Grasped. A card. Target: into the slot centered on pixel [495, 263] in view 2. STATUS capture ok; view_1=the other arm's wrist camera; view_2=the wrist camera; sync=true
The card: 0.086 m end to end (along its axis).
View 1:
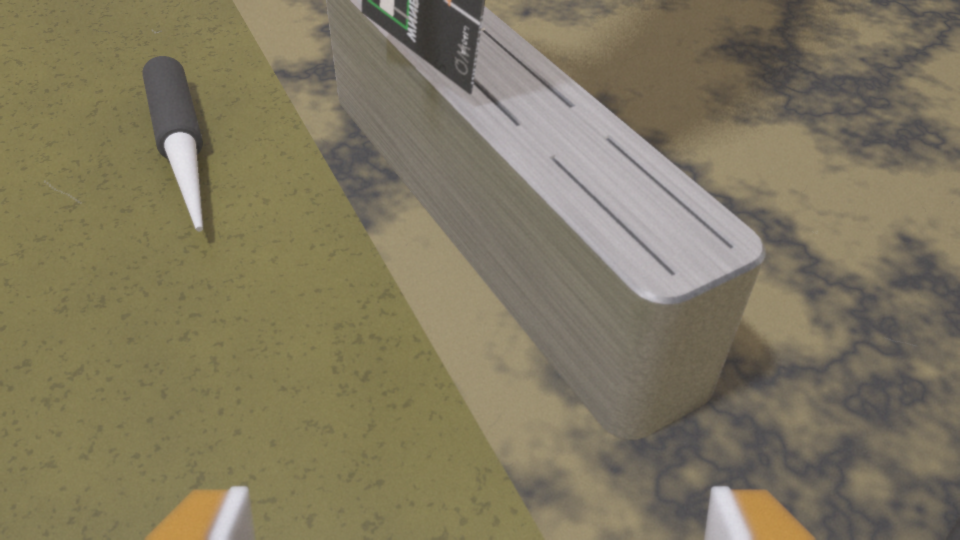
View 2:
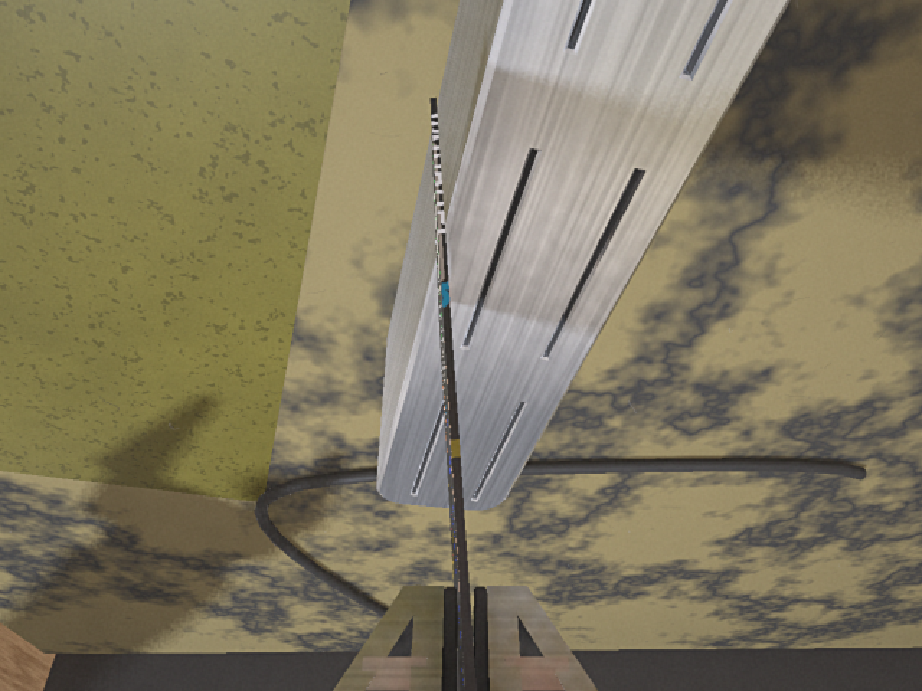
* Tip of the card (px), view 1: [414, 51]
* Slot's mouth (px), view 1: [474, 81]
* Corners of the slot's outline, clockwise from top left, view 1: [434, 45], [437, 44], [518, 121], [515, 123]
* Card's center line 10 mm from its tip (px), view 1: [416, 24]
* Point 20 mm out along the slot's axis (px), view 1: [474, 25]
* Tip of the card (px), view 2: [437, 227]
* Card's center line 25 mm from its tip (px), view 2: [444, 342]
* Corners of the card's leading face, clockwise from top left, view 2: [430, 105], [436, 104], [442, 313], [438, 314]
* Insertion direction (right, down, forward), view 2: [-0.02, -0.77, 0.64]
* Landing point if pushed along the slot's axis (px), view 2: [438, 199]
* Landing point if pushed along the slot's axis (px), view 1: [415, 73]
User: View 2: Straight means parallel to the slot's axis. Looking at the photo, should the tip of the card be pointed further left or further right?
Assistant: It should be pointed further right.
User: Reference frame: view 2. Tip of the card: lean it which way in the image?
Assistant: Right
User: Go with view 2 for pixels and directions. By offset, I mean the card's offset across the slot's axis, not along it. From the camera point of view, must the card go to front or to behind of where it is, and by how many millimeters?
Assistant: To behind, 16.6 mm
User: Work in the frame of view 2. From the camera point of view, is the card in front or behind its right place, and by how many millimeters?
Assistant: In front, 16.6 mm
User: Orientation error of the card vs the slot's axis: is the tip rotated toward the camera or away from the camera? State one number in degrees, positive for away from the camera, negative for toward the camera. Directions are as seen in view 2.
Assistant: -6
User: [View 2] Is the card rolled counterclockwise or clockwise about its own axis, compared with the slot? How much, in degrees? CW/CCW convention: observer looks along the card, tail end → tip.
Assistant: 13° counterclockwise
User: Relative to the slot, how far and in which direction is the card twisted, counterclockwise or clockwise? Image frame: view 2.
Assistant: It's twisted 13° counterclockwise.
